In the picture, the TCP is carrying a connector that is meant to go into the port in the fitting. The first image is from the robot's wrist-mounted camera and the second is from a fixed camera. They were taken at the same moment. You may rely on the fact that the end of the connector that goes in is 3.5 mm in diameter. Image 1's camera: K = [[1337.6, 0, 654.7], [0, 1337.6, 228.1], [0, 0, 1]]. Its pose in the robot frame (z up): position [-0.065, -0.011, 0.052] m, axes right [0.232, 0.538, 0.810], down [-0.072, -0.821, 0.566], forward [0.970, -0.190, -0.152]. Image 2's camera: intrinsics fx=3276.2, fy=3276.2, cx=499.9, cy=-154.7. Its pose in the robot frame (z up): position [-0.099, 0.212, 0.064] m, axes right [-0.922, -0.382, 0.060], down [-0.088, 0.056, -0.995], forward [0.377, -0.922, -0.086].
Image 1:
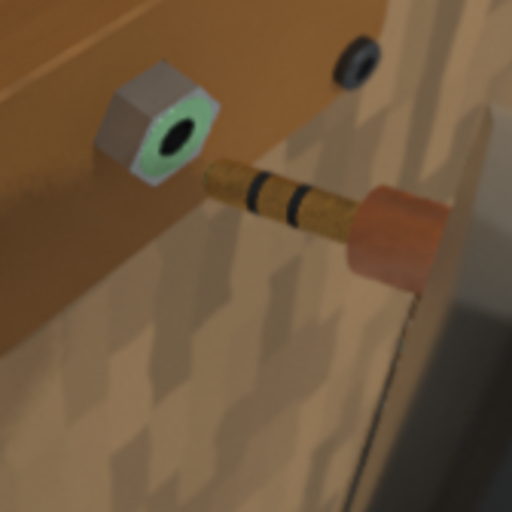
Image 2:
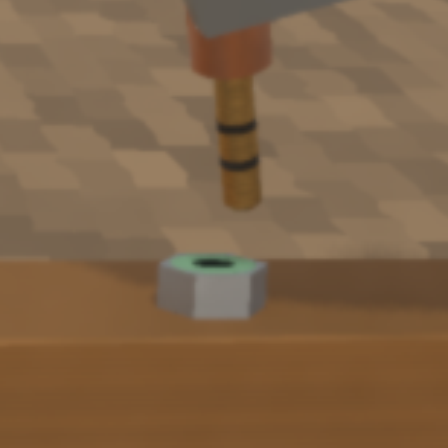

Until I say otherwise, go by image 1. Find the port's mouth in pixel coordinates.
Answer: [176, 137]
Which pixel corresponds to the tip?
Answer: [212, 176]
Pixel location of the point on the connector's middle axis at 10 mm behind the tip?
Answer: [324, 214]
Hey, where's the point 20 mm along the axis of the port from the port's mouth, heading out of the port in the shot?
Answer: [368, 278]
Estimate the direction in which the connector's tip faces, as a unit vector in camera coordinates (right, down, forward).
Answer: [-0.93, -0.30, 0.22]
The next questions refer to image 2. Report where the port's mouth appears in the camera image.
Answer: [213, 264]
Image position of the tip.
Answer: [243, 205]
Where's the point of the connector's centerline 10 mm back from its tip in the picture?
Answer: [234, 103]
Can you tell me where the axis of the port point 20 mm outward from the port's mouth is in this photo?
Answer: [225, 42]
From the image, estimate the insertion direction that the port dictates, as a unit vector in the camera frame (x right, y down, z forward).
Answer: [-0.06, 0.99, 0.09]
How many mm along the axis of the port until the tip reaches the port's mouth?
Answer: 5.7 mm
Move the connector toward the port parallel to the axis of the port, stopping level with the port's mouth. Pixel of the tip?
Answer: [239, 268]
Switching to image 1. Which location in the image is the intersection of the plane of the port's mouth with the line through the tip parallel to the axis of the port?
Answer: [157, 135]
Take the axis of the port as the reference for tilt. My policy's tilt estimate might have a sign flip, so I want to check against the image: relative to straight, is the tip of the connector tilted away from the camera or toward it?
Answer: The tip is tilted away from the camera.
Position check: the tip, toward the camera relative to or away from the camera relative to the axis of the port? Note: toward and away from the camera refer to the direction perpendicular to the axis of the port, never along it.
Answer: toward
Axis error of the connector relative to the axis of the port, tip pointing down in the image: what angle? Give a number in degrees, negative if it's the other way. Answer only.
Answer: 16
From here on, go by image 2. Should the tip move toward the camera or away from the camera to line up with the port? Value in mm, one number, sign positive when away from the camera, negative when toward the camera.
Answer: 1.4
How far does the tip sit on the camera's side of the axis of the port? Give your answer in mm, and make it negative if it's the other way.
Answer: 1.4
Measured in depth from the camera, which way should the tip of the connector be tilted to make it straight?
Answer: Toward the camera
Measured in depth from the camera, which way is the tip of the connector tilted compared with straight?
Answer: Away from the camera
